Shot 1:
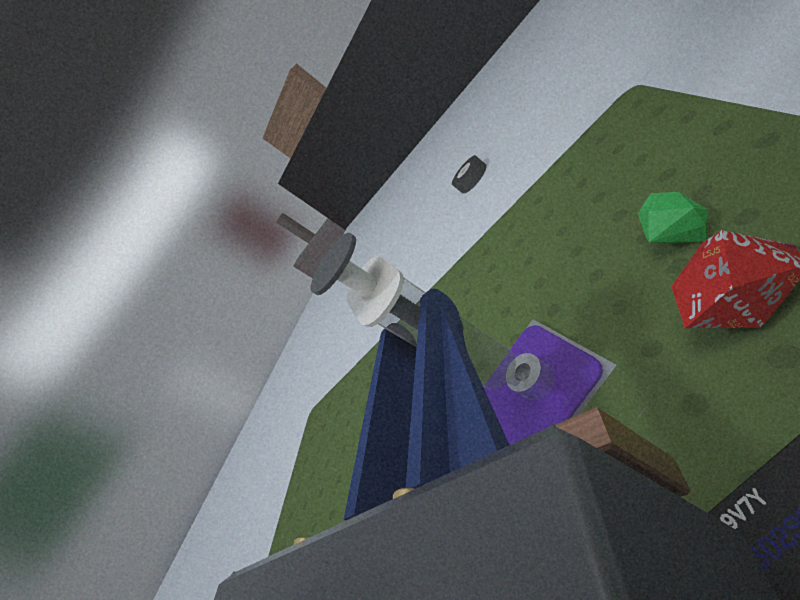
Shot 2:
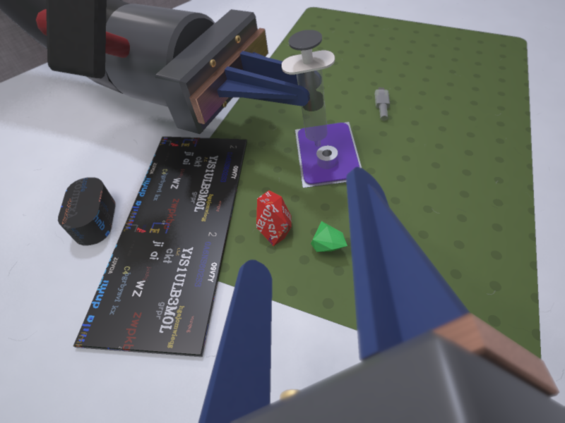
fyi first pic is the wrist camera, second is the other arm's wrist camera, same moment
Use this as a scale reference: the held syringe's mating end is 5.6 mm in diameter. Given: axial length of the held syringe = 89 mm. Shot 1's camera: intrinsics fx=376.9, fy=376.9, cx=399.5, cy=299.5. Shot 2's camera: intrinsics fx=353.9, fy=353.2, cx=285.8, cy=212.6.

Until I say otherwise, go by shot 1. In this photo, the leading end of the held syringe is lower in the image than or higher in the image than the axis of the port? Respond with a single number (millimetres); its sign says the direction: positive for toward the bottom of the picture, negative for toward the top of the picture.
4.5

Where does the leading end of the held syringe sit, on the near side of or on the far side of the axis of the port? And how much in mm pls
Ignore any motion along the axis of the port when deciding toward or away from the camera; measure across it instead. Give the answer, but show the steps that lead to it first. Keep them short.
Shot 1: leading end at (515, 380), port at (522, 371)
Shot 2: leading end at (317, 144), port at (327, 153)
Let g be the gap along the axis, d the offset away from shot 1's camera, and s the offset downward in shot 1
s ≈ 4.5 mm
In shot 1 it looks 0.3 mm out along the axis: 0.7 g + 0.71 d - 0.01 s = 0.3
In shot 2 it looks -7.2 mm across the axis (right is positive): 0.98 d - 0.19 s = -7.2
Solving: g = 7.1 mm, d = -6.5 mm
Final answer: 6.5 mm to the near side

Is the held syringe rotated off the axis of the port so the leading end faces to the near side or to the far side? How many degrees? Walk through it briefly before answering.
If it were straight, the held syringe would be seen about 45° from end-on
It's seen about 43° from end-on
Its back end leans 45 - 43 = 2° to the near side, so its leading end points to the far side
Final answer: 2° to the far side

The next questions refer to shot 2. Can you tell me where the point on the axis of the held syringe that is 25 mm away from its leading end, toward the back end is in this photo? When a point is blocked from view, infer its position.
(315, 120)

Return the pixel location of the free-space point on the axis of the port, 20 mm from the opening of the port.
(326, 134)

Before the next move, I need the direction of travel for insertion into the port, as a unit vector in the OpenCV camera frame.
[0.12, 0.59, 0.80]

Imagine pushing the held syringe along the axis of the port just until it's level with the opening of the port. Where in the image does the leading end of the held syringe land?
(318, 150)

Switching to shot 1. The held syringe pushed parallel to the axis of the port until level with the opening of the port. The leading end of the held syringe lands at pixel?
(526, 387)

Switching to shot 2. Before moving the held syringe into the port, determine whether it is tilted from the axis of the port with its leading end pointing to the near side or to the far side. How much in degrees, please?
1° to the far side
